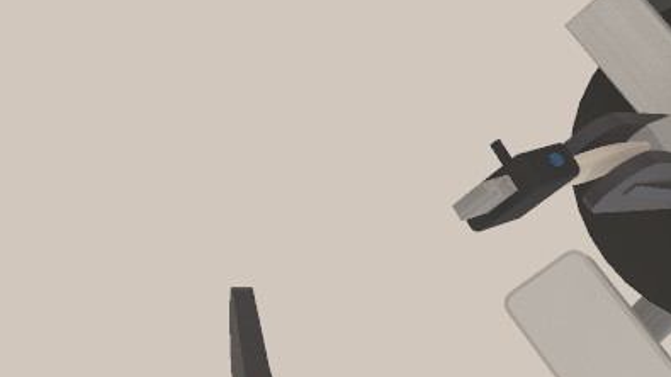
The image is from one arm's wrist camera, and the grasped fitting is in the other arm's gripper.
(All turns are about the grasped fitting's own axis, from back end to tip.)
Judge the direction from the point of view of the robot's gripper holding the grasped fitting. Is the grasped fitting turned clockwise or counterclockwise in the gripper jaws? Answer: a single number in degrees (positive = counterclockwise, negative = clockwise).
6

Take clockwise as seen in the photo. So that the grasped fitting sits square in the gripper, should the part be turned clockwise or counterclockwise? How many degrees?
6 deg counterclockwise

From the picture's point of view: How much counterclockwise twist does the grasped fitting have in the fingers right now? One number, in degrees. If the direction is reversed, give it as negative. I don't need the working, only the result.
-6
